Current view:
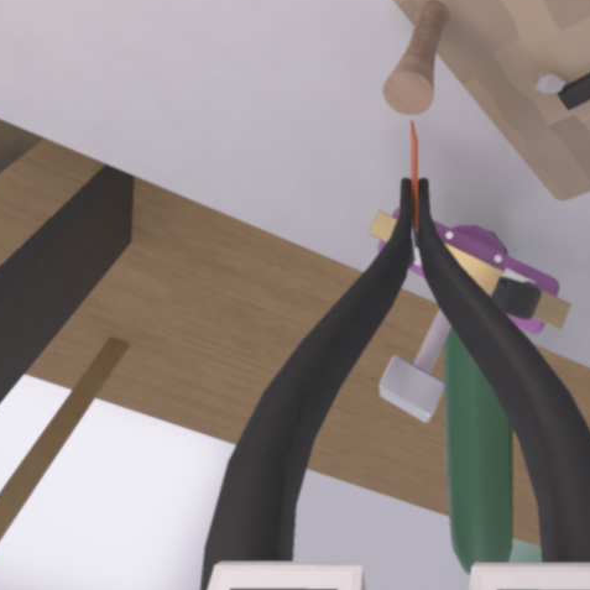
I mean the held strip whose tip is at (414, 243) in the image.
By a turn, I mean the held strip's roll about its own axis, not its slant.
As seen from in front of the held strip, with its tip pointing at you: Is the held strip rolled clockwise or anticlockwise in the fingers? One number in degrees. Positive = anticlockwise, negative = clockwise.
-5
